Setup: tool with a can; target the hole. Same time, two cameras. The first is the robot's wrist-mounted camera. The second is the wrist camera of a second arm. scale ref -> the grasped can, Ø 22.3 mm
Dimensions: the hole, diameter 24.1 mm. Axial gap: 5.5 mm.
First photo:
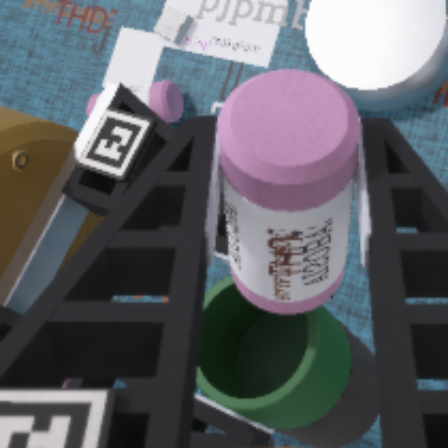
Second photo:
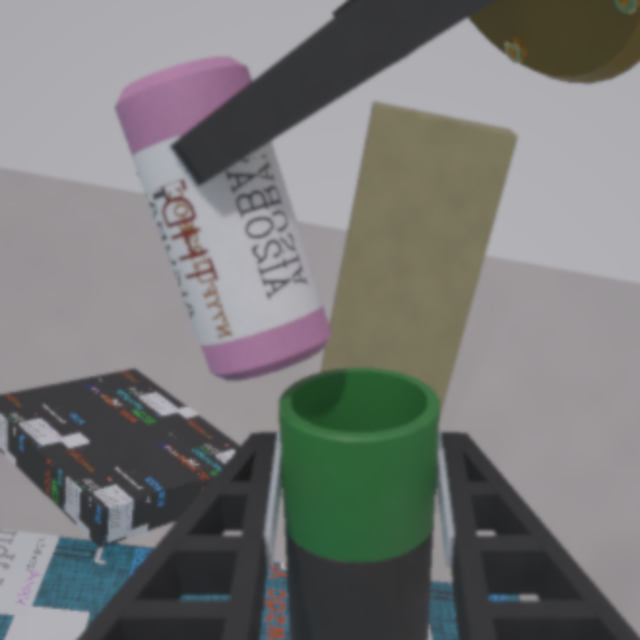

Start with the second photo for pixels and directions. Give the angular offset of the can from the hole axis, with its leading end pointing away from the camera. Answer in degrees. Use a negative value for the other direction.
-13

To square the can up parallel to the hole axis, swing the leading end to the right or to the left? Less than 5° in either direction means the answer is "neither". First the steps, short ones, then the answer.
Leading end at [274, 362]
30 mm back along its center line: [216, 191]
If it were straight, that would be at [265, 188]
The difference has a component of 52.3 px to the left
At about 6.23 px/mm, that's 52.3 / 6.23 = 8.4 mm
Its rear end leans asin(8.4 / 30) = 16° that way, so its leading end points to the right
Final answer: left

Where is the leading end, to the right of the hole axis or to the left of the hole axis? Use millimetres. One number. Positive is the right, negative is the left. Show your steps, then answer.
Leading end at [274, 362], hole at [359, 399]
Gap along the axis ≈ 5.5 mm
Pushed straight in, it lands at [276, 391]
Its miss has a component of 82.8 px to the left
Scale that way ≈ 5.67 px/mm
Offset = 82.8 / 5.67 = 14.6 mm
Final answer: -14.6

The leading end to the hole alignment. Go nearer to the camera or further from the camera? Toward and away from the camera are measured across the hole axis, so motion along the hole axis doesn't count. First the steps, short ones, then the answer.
The second photo: leading end at [274, 362], hole at [359, 399]
The first photo: leading end at [287, 266], hole at [250, 336]
Let g be the gap along the axis, d the offset away from the second photo's camera, and s the offset to the right in the second photo
s ≈ -14.6 mm
In the second photo it looks 6.5 mm out along the axis: 0.9 g + 0.44 d + 0.02 s = 6.5
In the first photo it looks 1.4 mm out along the axis: 0.41 g - 0.89 d - 0.2 s = 1.4
Solving: g = 5.5 mm, d = 4.2 mm
Final answer: nearer

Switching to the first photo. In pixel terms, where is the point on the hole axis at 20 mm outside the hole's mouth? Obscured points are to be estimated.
[212, 311]

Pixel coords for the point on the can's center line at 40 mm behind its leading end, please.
[288, 148]

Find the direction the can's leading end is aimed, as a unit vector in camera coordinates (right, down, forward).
[-0.02, 0.59, 0.81]

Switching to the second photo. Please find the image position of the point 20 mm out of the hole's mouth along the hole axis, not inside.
[359, 289]

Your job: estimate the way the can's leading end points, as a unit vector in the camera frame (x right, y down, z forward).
[0.29, 0.91, 0.28]

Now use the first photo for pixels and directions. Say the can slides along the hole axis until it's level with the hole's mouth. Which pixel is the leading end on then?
[296, 274]

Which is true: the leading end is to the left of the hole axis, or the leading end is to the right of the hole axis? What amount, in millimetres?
right, 9.4 mm

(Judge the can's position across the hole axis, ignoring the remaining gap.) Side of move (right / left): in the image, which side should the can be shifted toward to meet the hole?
Left
